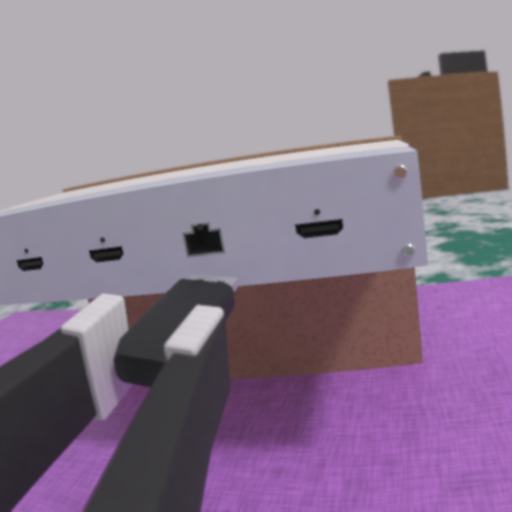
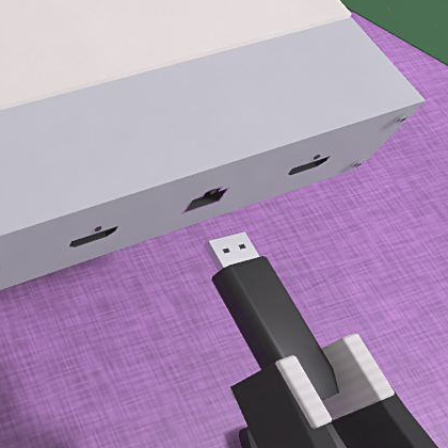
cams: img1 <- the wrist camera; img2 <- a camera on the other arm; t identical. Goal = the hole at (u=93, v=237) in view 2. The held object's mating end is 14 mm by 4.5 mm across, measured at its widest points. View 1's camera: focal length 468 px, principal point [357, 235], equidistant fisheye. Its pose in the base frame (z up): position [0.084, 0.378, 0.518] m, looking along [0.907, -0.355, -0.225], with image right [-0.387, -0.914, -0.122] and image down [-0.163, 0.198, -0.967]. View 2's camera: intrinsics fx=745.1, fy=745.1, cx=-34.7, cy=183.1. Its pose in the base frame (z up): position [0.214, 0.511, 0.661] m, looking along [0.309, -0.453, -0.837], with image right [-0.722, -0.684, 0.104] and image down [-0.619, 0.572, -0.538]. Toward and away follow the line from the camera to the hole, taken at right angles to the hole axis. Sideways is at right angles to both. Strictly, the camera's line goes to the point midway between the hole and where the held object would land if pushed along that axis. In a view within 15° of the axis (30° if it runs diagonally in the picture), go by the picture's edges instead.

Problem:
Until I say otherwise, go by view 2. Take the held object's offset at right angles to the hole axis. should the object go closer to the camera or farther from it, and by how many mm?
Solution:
closer to the camera, 30.0 mm
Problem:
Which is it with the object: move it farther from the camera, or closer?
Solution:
Move it closer to the camera, 30.0 mm.
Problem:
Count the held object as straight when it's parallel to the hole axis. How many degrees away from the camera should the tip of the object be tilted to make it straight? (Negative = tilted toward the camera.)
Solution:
2°
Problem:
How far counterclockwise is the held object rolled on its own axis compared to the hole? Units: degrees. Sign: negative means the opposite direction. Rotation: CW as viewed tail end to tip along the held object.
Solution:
-11
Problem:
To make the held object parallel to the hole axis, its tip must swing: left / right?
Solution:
left
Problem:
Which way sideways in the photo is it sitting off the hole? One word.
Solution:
right
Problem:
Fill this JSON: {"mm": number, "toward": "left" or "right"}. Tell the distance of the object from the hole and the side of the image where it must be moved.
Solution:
{"mm": 30.0, "toward": "left"}
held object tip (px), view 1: [215, 282]
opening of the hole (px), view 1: [106, 254]
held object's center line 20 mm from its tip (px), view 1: [191, 311]
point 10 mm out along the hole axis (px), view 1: [90, 263]
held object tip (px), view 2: [222, 239]
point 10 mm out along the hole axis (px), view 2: [110, 269]
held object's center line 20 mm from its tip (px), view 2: [258, 301]
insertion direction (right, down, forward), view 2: [-0.38, -0.80, 0.47]
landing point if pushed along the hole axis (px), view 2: [206, 214]
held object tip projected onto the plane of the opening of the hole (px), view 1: [224, 273]
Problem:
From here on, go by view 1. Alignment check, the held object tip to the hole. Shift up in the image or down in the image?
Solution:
up
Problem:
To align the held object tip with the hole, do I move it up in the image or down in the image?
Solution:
up
